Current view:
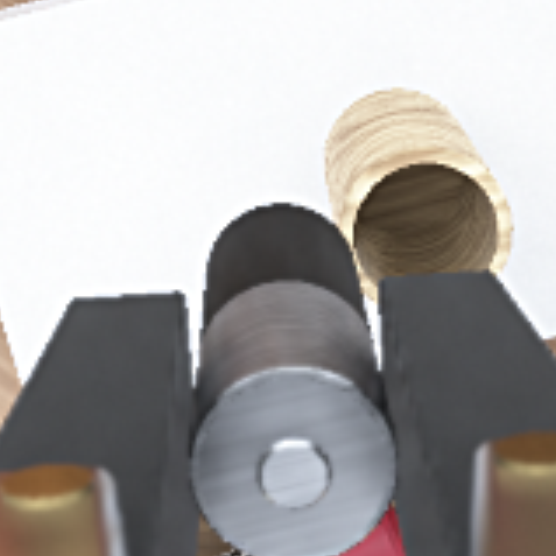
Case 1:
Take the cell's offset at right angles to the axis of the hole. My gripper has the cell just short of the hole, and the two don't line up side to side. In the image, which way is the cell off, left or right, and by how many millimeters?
Left, 15 mm

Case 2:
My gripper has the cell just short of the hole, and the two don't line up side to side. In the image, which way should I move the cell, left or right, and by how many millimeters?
Right, 15 mm

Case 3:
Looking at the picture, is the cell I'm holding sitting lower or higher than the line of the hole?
lower
